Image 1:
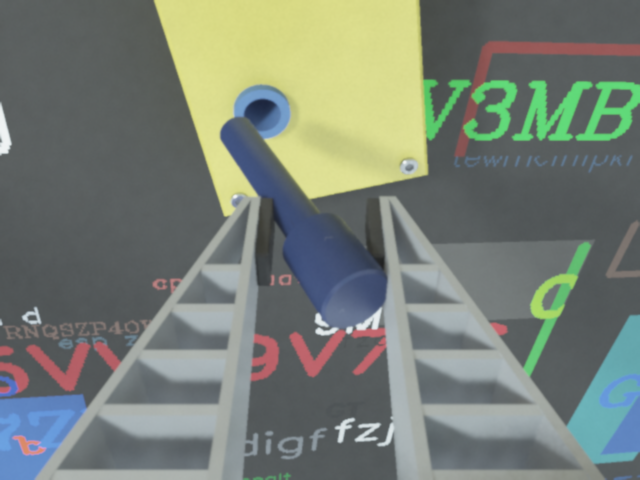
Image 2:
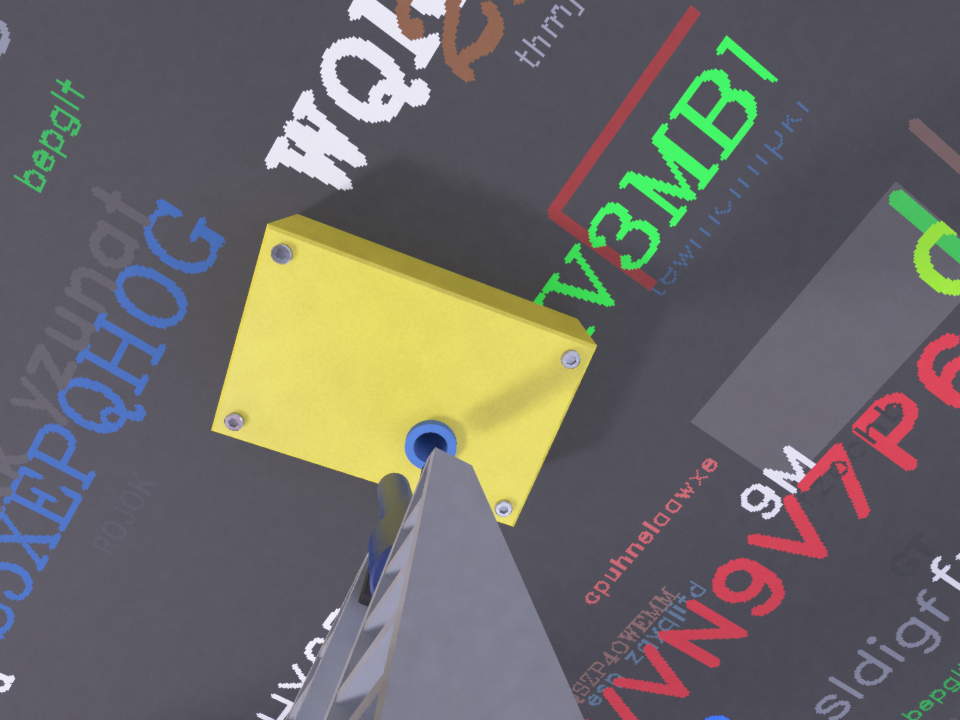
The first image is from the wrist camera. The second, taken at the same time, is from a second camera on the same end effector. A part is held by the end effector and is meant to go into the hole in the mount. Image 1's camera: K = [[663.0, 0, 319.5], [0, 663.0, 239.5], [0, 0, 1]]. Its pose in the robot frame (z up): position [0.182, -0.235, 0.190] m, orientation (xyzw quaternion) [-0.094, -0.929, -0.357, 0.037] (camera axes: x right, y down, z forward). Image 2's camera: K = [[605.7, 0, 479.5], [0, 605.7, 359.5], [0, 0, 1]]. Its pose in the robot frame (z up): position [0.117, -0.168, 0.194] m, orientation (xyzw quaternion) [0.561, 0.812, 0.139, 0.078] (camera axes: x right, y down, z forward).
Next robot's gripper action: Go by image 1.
Tilt the part's back end 18 deg left, pivoting on its tip. Shift the part 6.6 mm right and 5.9 mm away from the camera. Then push it straight in.
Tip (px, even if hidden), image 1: (235, 130)
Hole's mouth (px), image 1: (262, 115)
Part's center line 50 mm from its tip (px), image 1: (338, 274)
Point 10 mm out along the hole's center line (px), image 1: (265, 137)
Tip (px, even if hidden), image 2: (393, 488)
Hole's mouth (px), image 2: (430, 447)
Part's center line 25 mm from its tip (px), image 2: (399, 518)
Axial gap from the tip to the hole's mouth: 15.5 mm
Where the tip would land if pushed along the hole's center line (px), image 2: (399, 458)
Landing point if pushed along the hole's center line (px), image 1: (232, 96)
